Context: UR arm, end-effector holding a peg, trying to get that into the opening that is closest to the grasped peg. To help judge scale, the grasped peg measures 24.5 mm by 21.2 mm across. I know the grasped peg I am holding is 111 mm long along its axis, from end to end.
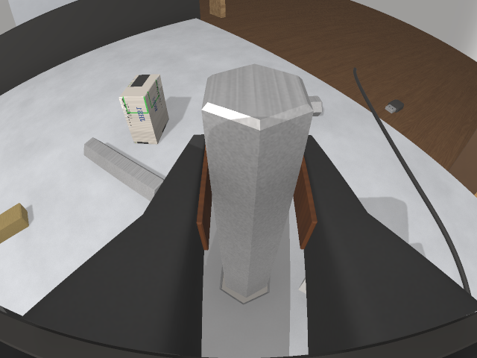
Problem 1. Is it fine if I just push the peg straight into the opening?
No. Twist the peg 4° clockwise, as seen from its back end. Then slide it straight in.
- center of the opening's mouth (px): [245, 277]
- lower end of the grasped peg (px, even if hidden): [246, 276]
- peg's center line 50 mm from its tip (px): [248, 233]
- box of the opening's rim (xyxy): [221, 255, 268, 301]
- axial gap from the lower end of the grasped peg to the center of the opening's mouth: 0.21 cm
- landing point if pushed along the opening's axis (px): [245, 277]
